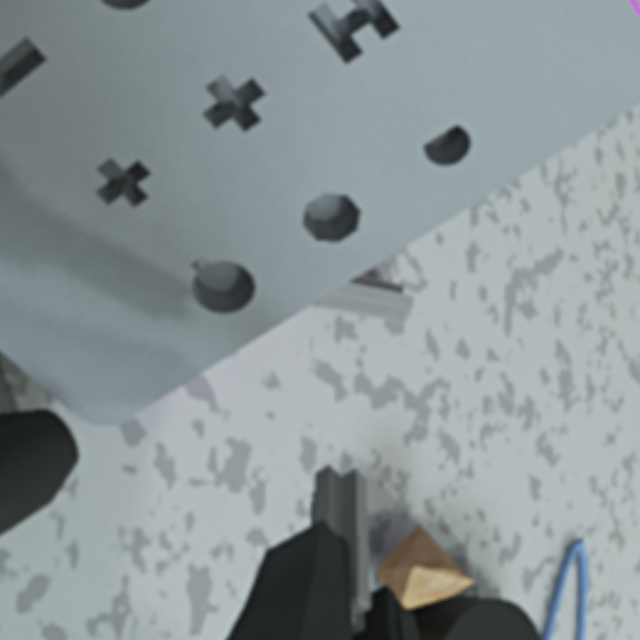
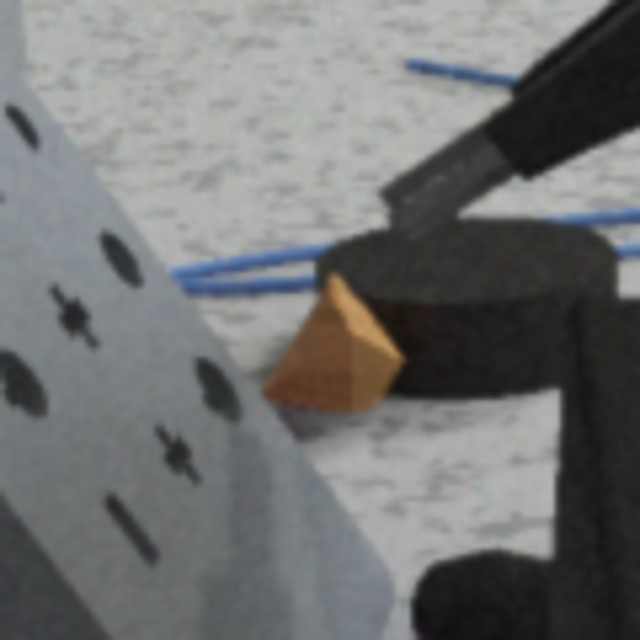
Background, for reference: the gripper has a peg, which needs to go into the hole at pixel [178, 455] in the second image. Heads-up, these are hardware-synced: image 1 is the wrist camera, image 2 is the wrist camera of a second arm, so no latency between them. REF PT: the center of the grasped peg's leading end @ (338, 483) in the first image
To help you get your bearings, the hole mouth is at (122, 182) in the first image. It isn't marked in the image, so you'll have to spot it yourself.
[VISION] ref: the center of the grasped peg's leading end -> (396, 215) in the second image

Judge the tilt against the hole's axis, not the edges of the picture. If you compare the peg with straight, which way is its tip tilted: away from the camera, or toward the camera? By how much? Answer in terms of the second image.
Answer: Away from the camera, 8 degrees
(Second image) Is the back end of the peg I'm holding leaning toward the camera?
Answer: Yes.
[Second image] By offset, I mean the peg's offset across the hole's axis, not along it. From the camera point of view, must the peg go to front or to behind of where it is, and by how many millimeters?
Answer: To front, 43 mm
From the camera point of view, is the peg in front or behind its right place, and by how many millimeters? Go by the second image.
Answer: Behind, 43 mm
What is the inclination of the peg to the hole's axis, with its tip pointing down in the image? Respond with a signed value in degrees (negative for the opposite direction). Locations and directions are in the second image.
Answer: -1
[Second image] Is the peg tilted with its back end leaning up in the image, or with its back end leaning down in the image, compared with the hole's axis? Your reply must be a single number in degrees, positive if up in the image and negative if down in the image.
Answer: -1
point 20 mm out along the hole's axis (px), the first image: (107, 267)
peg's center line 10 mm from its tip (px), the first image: (338, 532)
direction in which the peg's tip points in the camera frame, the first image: [0.01, -0.52, 0.86]
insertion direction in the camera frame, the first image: [-0.06, -0.62, 0.78]
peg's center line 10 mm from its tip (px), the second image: (462, 172)
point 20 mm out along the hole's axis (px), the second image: (327, 357)
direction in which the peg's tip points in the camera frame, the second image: [-0.73, 0.49, 0.47]
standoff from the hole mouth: 22 mm
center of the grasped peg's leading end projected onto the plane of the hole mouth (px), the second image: (247, 315)
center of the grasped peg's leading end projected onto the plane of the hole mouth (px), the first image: (327, 378)
